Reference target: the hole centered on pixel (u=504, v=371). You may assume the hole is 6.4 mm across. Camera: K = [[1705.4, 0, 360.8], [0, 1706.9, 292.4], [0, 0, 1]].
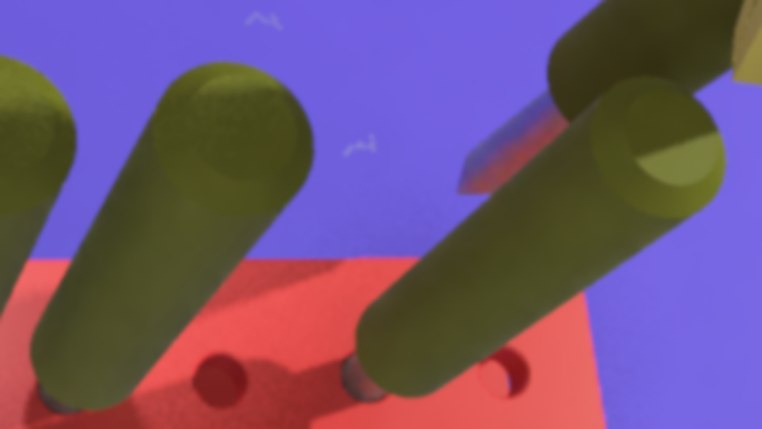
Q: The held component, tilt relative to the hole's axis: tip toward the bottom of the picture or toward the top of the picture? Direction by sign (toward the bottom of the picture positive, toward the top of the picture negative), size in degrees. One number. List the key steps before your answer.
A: Tip at (459, 191)
50 mm back along its center line: (655, 41)
If it were straight, that would be at (660, 1)
The difference has a component of 39.7 px toward the bottom of the picture
At about 9.6 px/mm, that's 39.7 / 9.6 = 4.1 mm
Its back end leans asin(4.1 / 50) = 5° that way, so its tip points toward the top of the picture
So: -5
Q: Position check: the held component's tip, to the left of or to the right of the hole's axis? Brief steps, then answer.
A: Tip at (459, 191), hole at (504, 371)
Gap along the axis ≈ 6.8 mm
Pushed straight in, it lands at (438, 210)
Its miss has a component of 62.9 px to the left
Scale that way ≈ 7.59 px/mm
Offset = 62.9 / 7.59 = 8.3 mm
So: left
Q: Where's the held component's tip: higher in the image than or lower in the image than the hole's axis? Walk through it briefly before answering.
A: Tip at (459, 191), hole at (504, 371)
Gap along the axis ≈ 6.8 mm
Pushed straight in, it lands at (438, 210)
Its miss has a component of 153.4 px toward the top of the picture
Scale that way ≈ 7.72 px/mm
Offset = 153.4 / 7.72 = 19.9 mm
So: higher
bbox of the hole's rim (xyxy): [480, 346, 528, 396]
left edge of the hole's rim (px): (480, 368)
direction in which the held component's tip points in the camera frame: [-0.31, 0.23, 0.92]
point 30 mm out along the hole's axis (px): (618, 297)
